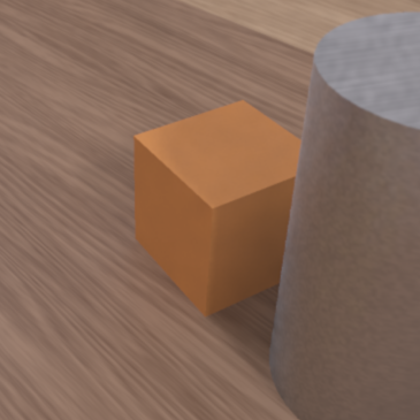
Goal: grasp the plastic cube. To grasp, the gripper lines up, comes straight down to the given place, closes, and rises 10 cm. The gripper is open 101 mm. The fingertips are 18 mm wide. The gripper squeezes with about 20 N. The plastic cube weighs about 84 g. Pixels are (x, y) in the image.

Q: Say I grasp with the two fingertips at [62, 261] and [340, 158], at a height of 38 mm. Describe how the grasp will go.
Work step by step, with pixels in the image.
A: Way in: clear.
The fingers overlap it by 7 mm from their tips.
Width at the pads: 46 mm
Once gripped, the pads press on it head-on.
Weight: about 84 g
Center of mass: [225, 203], 16 mm horizontally from the middle of where it's gripped
The pads can hold that.
Answer: It's held firmly, and lifts cleanly.
